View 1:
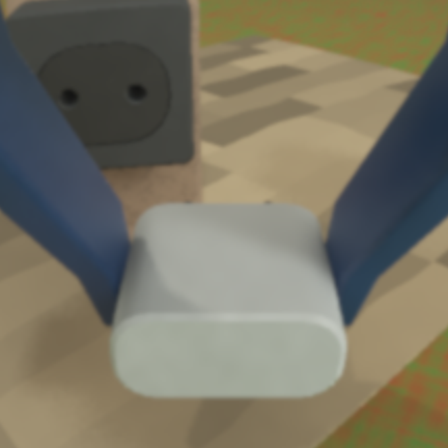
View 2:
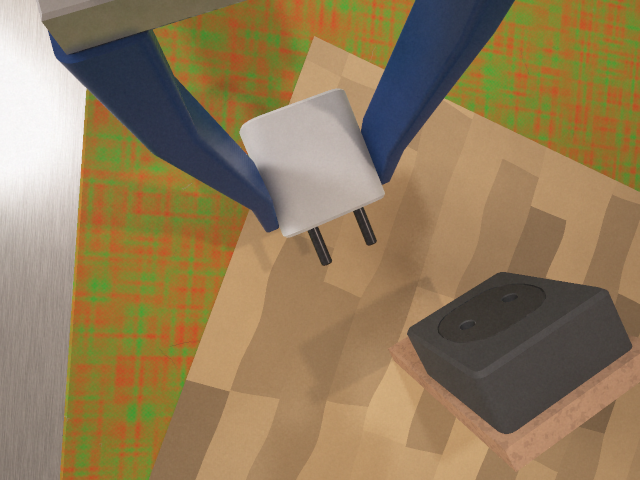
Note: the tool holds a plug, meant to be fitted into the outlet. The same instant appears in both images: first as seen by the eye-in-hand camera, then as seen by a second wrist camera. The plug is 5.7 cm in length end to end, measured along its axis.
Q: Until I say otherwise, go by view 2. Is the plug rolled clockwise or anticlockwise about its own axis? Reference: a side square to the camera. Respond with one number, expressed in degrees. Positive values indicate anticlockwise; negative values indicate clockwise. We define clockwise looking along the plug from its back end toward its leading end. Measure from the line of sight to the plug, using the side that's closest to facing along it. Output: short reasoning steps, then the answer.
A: Across its leading end, its midline runs from [322, 266] to [376, 241]
Square to the camera, that would run from [321, 265] to [378, 242]
So it's rolled about 13° anticlockwise
Answer: +13
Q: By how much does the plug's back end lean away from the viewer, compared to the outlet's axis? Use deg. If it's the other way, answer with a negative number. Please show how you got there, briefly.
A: Leading end at [350, 254]
50 mm back along its center line: [298, 129]
If it were straight, that would be at [287, 134]
The difference has a component of 0.8 px away from the viewer
At about 0.58 px/mm, that's 0.8 / 0.58 = 1.4 mm
Its back end leans asin(1.4 / 50) = 2° that way, so its leading end points toward the viewer
Answer: +2
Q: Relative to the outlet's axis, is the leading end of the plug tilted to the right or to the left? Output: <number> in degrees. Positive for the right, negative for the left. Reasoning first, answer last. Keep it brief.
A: Leading end at [350, 254]
50 mm back along its center line: [298, 129]
If it were straight, that would be at [287, 134]
The difference has a component of 12.2 px to the right
At about 2.73 px/mm, that's 12.2 / 2.73 = 4.5 mm
Its back end leans asin(4.5 / 50) = 5° that way, so its leading end points to the left
Answer: -5
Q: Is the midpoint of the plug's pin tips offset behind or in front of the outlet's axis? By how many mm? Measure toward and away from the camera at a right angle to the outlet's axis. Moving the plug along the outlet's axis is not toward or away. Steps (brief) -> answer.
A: View 2: leading end at [350, 254], outlet at [488, 310]
View 1: leading end at [227, 208], outlet at [102, 95]
Let g be the gap along the axis, d the offset away from view 2's camera, and s the offset to the right in view 2
s ≈ -35.3 mm
In view 2 it looks 36.0 mm out along the axis: 0.9 g + 0.44 d + 0.06 s = 36.0
In view 1 it looks 19.8 mm out along the axis: 0.31 g + 0.95 d - 0.04 s = 19.8
Solving: g = 39.1 mm, d = 6.6 mm
Answer: 6.6 mm behind
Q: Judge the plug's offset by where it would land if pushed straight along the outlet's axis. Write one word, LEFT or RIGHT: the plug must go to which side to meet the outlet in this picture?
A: RIGHT
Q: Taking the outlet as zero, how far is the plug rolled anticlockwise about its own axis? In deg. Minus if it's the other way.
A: 0
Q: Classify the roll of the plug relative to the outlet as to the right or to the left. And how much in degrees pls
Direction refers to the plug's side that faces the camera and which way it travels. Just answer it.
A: 0°
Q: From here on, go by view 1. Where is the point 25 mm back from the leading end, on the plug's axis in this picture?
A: [227, 262]
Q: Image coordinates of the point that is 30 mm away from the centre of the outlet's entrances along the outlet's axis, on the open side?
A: [93, 133]
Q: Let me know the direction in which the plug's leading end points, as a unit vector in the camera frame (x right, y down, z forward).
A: [0.00, -0.67, 0.74]
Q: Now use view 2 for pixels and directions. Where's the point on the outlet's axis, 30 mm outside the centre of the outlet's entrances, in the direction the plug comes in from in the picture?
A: [452, 236]
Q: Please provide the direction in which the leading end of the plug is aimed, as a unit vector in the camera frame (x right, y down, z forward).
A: [0.38, 0.92, 0.10]
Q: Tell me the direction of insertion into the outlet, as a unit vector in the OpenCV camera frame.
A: [0.47, 0.88, 0.11]
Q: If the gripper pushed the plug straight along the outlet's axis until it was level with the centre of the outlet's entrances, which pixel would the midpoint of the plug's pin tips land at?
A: [396, 341]
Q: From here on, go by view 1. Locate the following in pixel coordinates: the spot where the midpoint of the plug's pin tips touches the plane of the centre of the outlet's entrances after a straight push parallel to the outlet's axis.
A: [215, 147]
